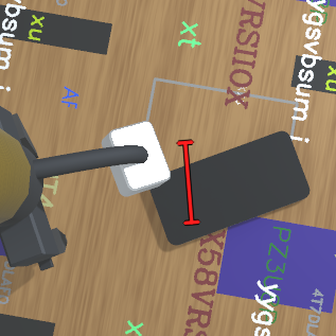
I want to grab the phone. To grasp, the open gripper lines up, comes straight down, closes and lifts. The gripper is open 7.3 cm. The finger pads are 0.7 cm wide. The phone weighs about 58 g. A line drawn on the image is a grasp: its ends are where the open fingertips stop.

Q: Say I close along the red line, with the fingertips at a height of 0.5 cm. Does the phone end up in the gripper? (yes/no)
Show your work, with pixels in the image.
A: Open fingertips: [185, 142] and [191, 222]
Way in: a finger hits the phone at [194, 222].
Answer: no
